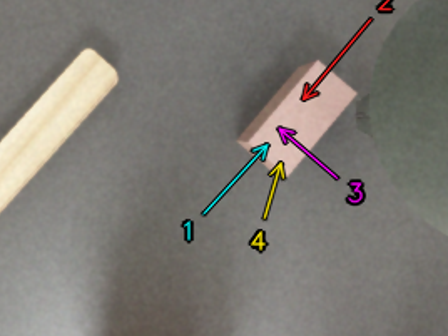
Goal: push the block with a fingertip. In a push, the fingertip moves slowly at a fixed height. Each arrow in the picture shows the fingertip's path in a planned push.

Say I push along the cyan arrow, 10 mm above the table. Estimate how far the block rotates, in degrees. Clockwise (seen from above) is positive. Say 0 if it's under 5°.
0
